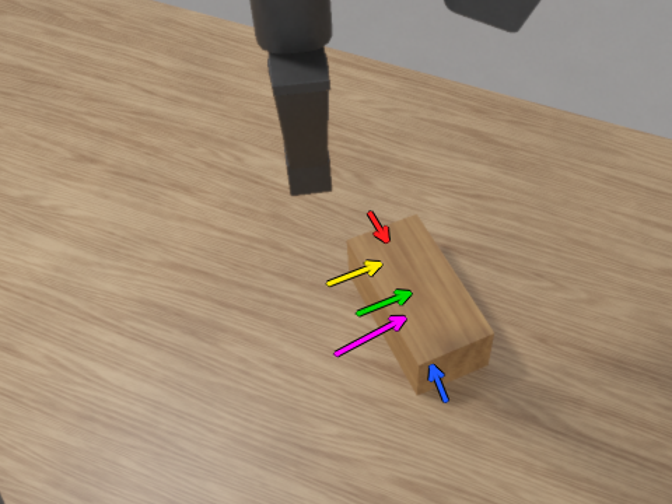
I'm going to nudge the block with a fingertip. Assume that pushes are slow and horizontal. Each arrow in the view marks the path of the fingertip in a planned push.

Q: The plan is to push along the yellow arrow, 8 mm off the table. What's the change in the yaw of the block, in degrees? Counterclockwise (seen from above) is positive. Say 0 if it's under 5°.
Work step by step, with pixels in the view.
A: The push goes from (328, 283) to (379, 264).
In the view, it goes mostly right.
The center of mass is at (416, 302). Projected to the push's height, it's at (416, 312).
The push's line passes above the center of mass.
Pushing right, above the center of mass, turns it clockwise.
Answer: -23
